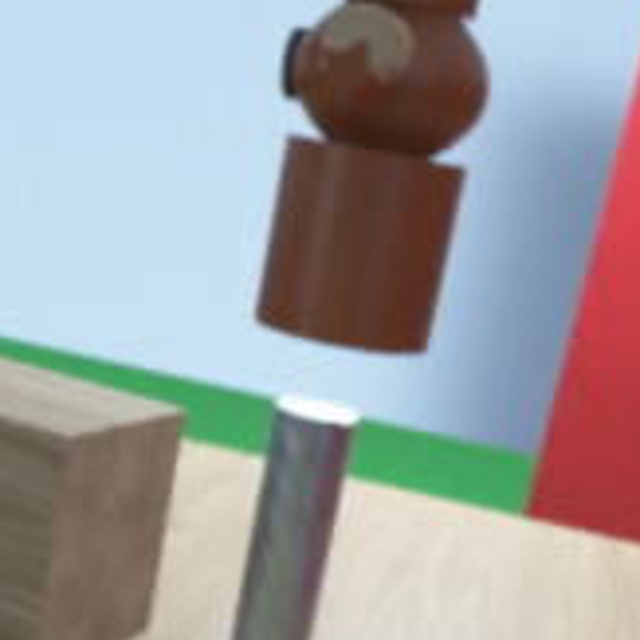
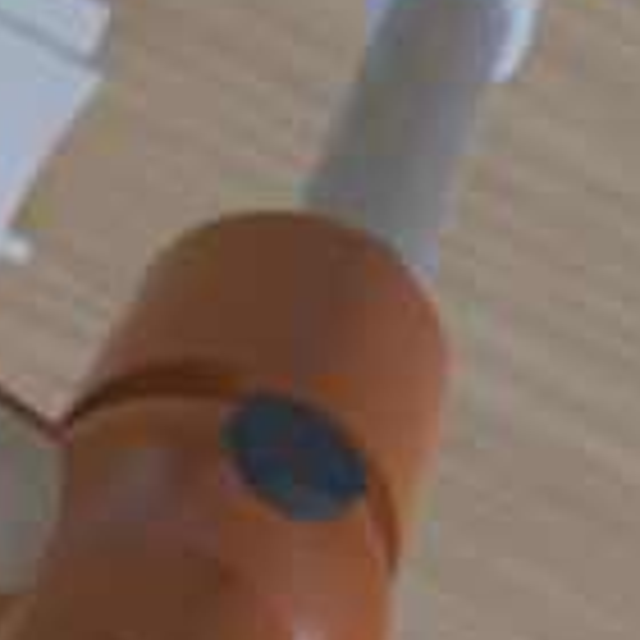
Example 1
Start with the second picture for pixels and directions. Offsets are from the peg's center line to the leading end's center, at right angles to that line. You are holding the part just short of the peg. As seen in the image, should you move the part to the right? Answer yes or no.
Yes
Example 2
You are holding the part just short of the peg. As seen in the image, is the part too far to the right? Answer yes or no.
No
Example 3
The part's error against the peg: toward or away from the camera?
Away
